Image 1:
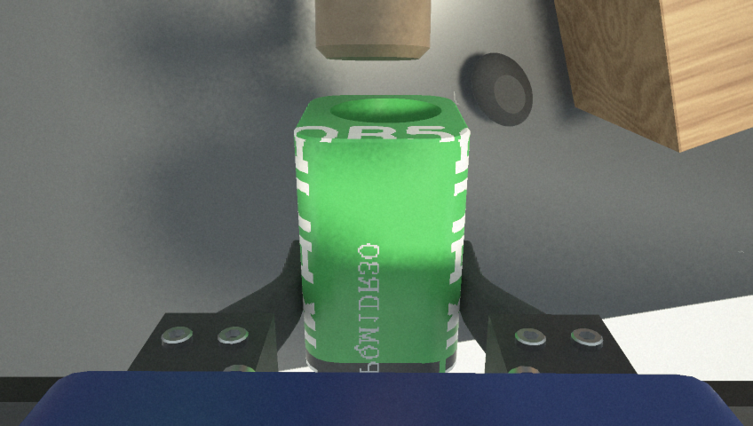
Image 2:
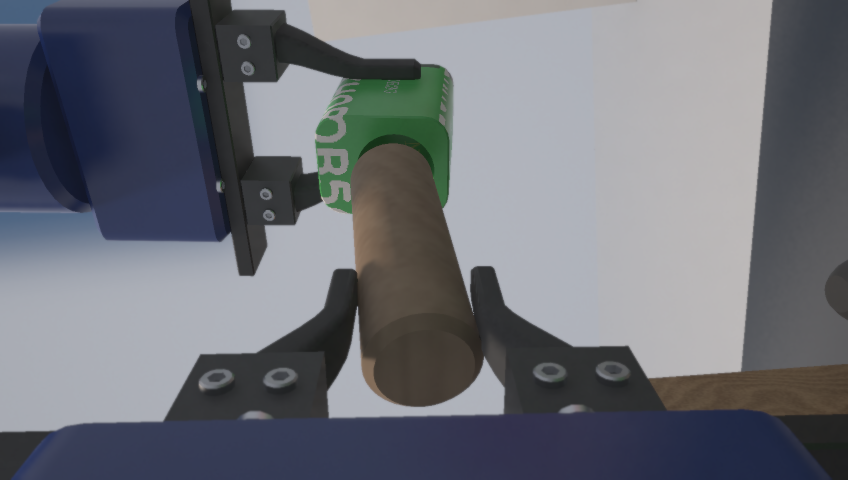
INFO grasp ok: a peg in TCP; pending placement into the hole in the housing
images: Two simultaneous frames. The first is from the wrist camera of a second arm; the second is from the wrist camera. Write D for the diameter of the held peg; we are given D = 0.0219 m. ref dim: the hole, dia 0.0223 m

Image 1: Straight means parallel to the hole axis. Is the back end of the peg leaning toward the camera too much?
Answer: No
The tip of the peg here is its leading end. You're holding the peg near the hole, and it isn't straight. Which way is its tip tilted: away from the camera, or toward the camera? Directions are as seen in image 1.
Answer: toward
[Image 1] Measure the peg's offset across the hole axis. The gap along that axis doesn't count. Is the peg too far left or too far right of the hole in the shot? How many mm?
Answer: Left, 2.5 mm
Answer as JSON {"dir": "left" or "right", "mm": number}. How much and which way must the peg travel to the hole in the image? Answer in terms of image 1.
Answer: {"dir": "right", "mm": 2.5}
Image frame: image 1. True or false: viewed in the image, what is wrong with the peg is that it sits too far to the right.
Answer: False
